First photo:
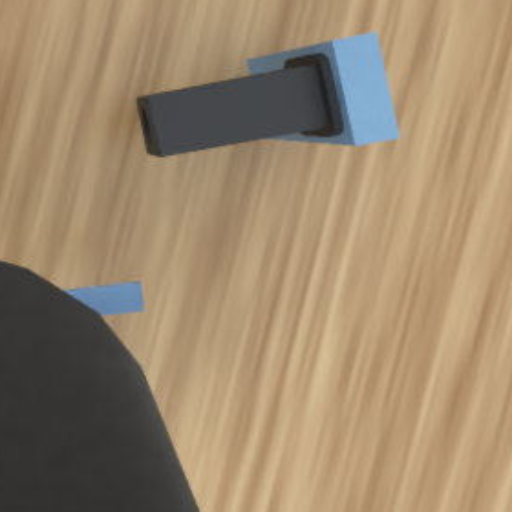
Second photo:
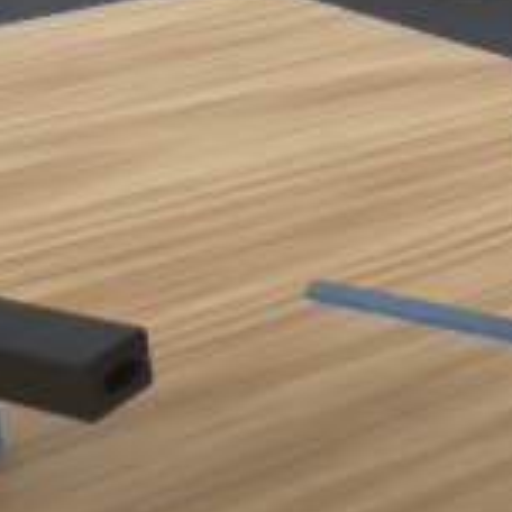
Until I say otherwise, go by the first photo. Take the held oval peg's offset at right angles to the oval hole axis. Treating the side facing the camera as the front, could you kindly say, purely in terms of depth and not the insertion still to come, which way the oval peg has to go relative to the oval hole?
Toward the front

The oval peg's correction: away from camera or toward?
Toward the camera.

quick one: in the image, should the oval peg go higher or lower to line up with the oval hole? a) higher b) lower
a

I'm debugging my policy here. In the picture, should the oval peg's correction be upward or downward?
Upward
